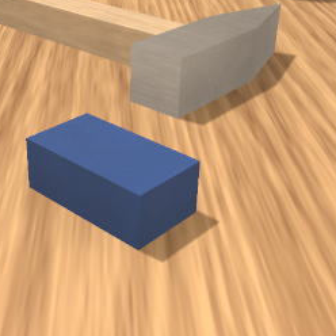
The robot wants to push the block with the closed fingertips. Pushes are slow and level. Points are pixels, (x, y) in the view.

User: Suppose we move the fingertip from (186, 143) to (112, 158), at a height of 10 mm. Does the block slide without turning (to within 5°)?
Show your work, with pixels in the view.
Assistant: In the view, it goes mostly left.
The center of mass is at (110, 174).
The push's line passes above the center of mass.
Pushing left, above the center of mass, turns it counterclockwise.
Answer: No
